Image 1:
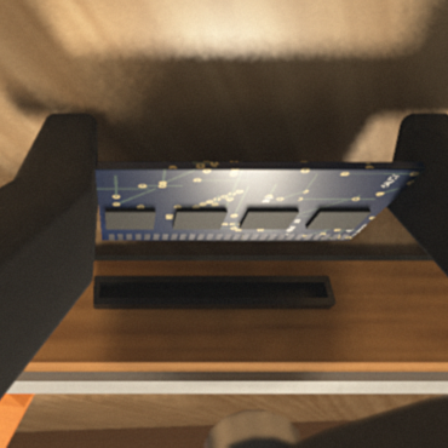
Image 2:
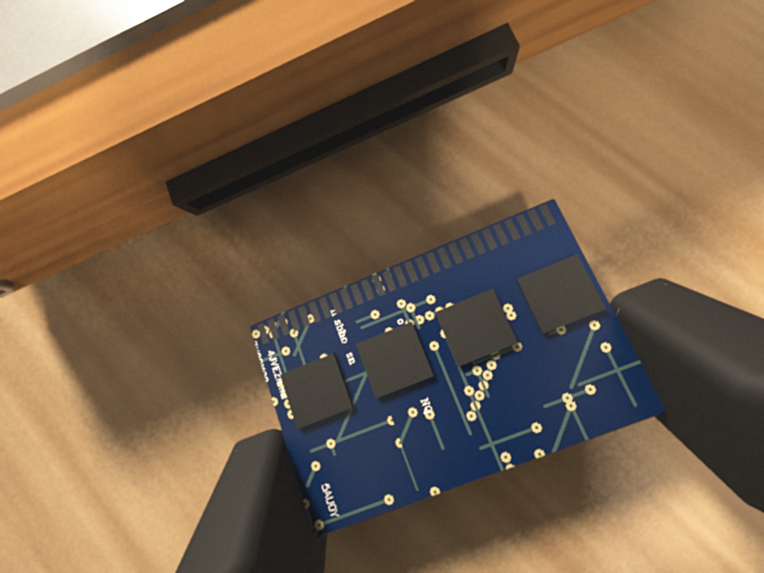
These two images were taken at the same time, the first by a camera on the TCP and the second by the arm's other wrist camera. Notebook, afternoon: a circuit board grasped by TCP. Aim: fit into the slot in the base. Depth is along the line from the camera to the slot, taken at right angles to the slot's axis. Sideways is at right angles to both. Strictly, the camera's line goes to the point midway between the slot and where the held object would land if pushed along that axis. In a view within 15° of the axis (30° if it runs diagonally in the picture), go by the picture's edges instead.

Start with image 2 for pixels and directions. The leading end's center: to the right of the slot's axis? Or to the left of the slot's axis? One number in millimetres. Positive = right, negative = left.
0.2
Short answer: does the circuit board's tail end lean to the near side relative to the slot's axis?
yes
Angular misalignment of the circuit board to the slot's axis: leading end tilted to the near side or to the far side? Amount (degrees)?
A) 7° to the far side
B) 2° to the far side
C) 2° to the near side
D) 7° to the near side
B
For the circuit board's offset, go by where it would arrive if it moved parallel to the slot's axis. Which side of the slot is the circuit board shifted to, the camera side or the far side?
The far side, 5.0 mm.
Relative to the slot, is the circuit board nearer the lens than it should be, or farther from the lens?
Farther
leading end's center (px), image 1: [225, 236]
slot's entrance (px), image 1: [213, 289]
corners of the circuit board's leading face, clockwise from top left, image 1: [105, 233], [343, 233], [345, 240], [105, 240]
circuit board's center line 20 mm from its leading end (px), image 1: [242, 202]
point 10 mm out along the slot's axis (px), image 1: [219, 277]
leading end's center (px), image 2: [396, 265]
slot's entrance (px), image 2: [343, 138]
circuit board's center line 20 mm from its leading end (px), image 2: [442, 377]
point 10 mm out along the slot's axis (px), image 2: [364, 189]
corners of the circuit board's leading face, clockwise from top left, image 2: [253, 324], [549, 199], [546, 203], [257, 324]
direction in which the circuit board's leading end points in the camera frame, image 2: [-0.36, -0.91, 0.21]
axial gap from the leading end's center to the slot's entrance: 22.8 mm
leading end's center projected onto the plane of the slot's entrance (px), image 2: [350, 151]
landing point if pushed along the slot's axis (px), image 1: [210, 269]
